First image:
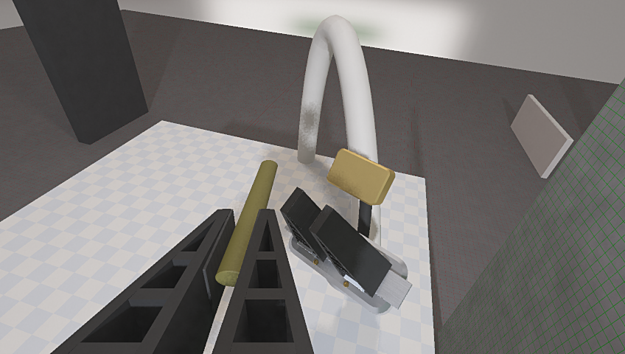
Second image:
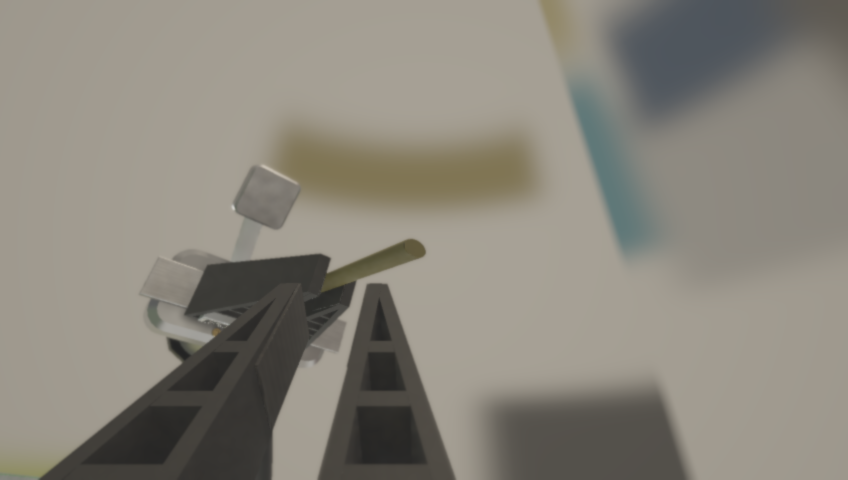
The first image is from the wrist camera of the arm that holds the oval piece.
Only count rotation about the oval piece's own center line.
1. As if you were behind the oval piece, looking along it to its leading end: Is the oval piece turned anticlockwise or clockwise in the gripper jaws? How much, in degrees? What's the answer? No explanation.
5 degrees clockwise
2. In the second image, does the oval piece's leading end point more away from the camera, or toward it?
Toward
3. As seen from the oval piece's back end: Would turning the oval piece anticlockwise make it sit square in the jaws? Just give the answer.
Yes
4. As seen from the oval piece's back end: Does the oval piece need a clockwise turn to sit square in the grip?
No
